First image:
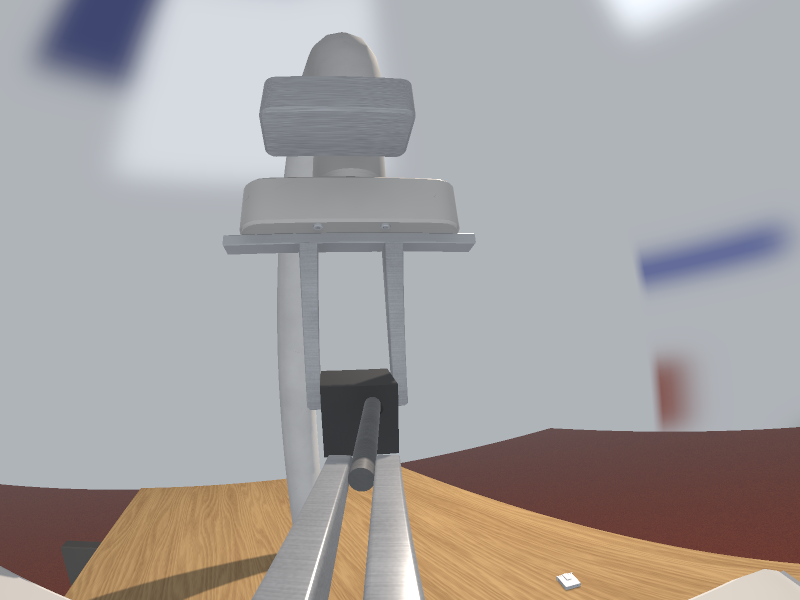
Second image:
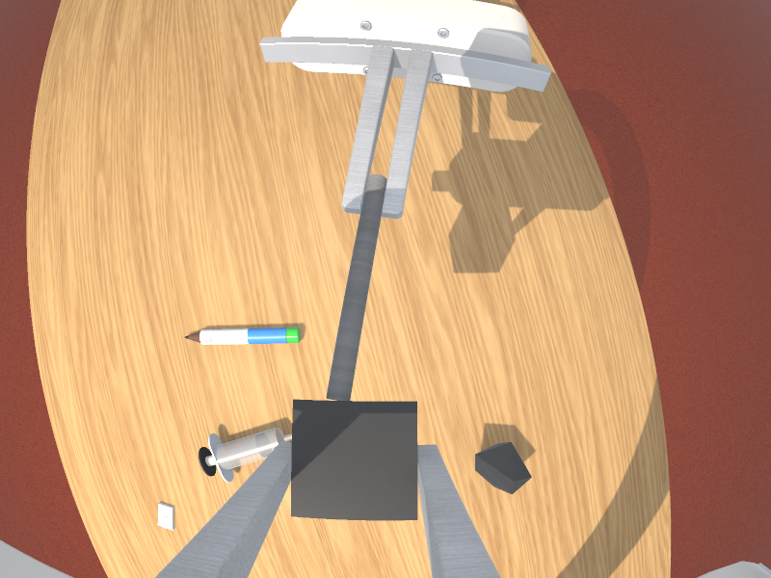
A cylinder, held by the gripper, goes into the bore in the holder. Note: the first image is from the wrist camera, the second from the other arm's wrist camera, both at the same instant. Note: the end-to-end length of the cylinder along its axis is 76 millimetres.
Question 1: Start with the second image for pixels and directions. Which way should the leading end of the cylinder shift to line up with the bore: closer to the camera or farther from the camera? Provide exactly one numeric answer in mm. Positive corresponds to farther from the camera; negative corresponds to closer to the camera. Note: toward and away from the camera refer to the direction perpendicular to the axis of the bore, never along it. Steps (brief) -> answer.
The second image: tip at [337, 400], bore at [334, 403]
The first image: tip at [372, 404], bore at [375, 408]
Let g be the gap along the axis, d the offset away from the second image's camera, and s the offset to the right in the second image
s ≈ 0.9 mm
In the second image it looks 0.8 mm out along the axis: 1.0 g - 0.06 d = 0.8
In the first image it looks -1.7 mm out along the axis: 0.32 g + 0.93 d - 0.19 s = -1.7
Solving: g = 0.7 mm, d = -1.9 mm
So: +1.9
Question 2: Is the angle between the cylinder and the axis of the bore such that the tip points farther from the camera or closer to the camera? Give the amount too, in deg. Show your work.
Tip at [337, 400]
50 mm back along its center line: [365, 246]
If it were straight, that would be at [343, 246]
The difference has a component of 3.4 px closer to the camera
At about 1.34 px/mm, that's 3.4 / 1.34 = 2.5 mm
Its back end leans asin(2.5 / 50) = 3° that way, so its tip points farther from the camera
So: 3° farther
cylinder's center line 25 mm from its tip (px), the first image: [369, 421]
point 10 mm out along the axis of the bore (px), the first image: [377, 415]
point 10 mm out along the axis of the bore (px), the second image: [335, 370]
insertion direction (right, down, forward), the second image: [0.00, 0.94, -0.34]
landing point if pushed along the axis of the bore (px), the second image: [337, 402]
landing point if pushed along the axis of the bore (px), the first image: [372, 404]
